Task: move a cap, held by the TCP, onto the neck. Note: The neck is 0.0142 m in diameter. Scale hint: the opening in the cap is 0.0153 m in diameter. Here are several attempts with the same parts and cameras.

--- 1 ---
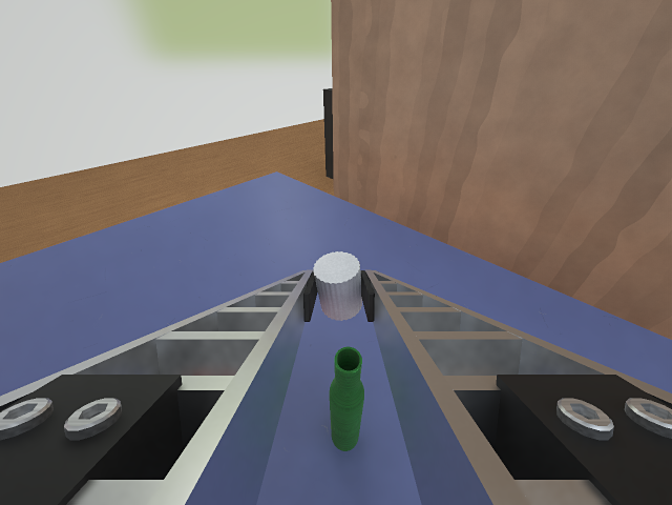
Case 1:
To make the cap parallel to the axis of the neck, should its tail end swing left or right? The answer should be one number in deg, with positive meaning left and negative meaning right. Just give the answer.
-5.6
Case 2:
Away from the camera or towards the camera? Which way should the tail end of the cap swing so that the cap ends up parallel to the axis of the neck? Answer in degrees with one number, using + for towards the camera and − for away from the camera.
-0.3
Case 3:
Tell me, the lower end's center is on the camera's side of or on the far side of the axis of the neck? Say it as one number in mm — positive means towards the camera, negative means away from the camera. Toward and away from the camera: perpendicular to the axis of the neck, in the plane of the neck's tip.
-14.7
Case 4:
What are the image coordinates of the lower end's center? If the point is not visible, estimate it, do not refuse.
[341, 303]

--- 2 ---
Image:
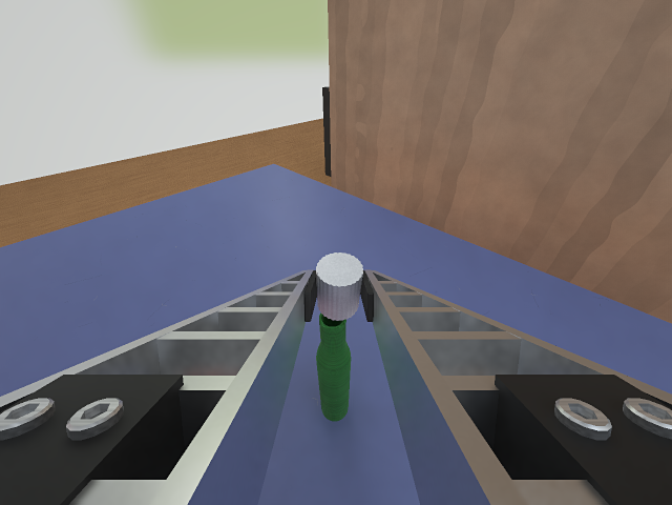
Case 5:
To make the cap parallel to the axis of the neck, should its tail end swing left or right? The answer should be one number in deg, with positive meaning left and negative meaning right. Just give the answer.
1.8
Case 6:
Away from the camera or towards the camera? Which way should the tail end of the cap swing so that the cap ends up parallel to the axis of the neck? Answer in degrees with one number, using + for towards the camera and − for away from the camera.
-3.5
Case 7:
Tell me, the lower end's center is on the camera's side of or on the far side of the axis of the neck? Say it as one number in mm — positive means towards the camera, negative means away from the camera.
-0.8
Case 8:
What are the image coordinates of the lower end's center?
[338, 302]

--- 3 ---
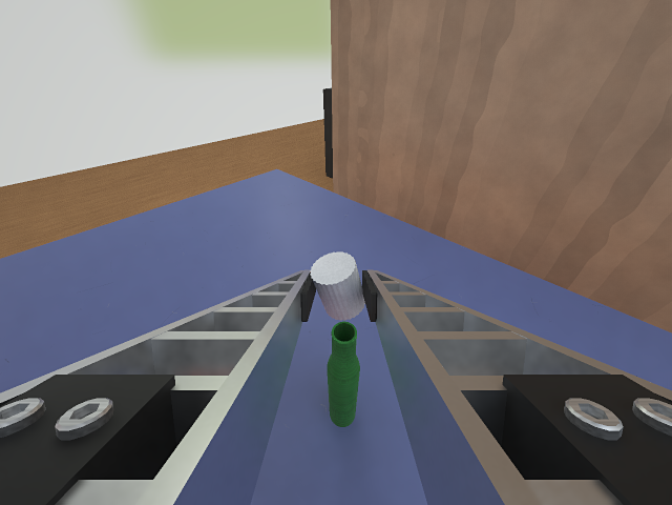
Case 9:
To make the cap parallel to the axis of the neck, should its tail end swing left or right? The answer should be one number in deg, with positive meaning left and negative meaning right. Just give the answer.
-13.5
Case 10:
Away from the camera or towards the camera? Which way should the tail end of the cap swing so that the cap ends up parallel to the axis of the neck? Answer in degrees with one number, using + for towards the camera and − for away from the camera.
-1.0
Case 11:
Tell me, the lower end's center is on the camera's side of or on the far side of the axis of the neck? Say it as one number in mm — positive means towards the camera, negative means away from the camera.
0.0
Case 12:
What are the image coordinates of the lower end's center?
[345, 302]

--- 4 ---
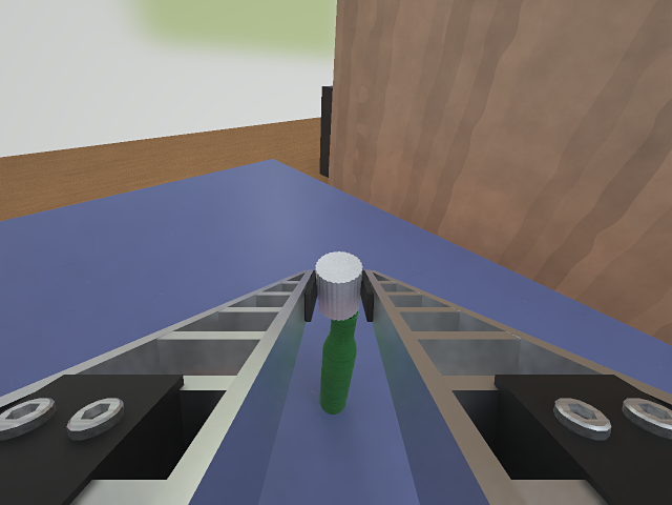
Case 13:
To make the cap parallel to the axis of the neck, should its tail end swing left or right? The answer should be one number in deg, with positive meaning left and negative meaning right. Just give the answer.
-4.1
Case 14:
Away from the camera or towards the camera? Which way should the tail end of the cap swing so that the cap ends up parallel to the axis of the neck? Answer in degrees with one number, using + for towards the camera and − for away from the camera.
-0.5
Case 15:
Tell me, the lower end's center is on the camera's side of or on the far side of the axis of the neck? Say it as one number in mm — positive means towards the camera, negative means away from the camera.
4.8
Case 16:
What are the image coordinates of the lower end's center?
[338, 303]

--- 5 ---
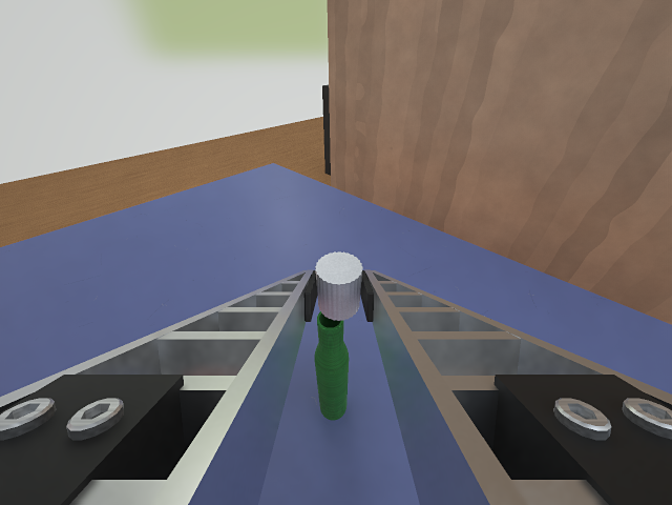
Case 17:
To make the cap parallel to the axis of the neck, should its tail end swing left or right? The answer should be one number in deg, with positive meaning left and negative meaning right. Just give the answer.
0.0
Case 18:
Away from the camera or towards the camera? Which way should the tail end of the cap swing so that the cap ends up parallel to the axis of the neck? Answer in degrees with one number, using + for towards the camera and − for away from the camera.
-1.0
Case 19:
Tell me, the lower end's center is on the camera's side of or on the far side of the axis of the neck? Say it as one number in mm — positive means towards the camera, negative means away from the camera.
0.3
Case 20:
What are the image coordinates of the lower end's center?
[339, 303]

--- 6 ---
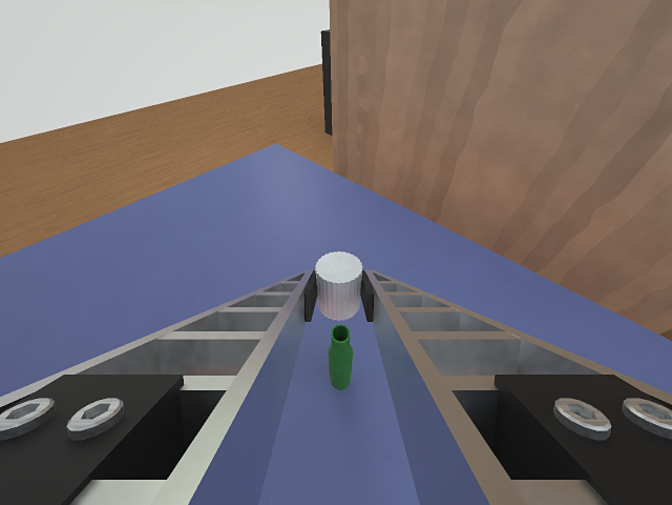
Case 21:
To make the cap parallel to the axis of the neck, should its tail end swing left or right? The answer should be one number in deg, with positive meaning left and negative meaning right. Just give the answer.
0.1
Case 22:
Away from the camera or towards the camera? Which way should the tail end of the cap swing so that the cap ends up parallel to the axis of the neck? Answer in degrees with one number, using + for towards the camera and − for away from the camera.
9.6
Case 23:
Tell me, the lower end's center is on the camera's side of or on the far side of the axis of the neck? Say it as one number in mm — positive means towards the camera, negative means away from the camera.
14.5
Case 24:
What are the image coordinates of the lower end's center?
[338, 303]
